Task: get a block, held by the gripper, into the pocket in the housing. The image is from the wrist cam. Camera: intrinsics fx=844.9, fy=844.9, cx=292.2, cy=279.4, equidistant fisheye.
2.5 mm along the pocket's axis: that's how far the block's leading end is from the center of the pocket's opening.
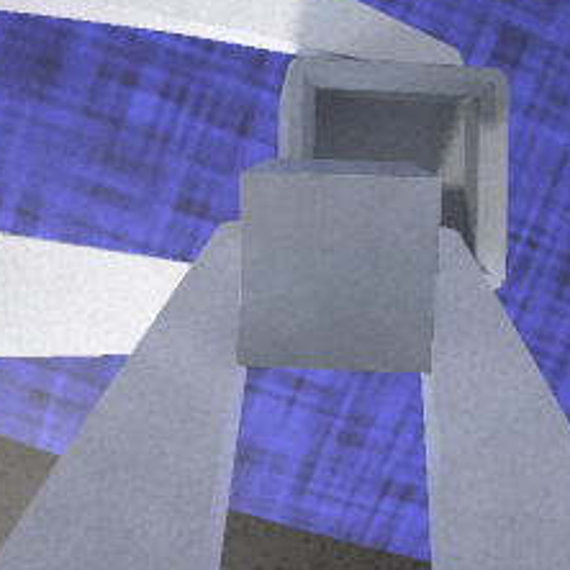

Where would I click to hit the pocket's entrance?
[399, 173]
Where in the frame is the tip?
[339, 229]
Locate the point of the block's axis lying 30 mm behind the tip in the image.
[338, 263]
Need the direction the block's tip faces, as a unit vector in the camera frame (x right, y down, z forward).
[0.06, -0.18, 0.98]
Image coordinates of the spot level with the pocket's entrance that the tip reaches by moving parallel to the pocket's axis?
[337, 229]
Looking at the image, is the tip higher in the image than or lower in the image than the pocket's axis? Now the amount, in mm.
Lower, 8.3 mm
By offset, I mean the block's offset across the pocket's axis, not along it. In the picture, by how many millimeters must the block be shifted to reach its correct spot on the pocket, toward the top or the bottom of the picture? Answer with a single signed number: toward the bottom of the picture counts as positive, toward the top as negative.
-8.3 mm
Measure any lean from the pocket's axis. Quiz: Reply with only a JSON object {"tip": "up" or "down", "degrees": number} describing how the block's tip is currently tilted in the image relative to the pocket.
{"tip": "up", "degrees": 7}
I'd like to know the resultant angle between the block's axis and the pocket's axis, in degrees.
10°
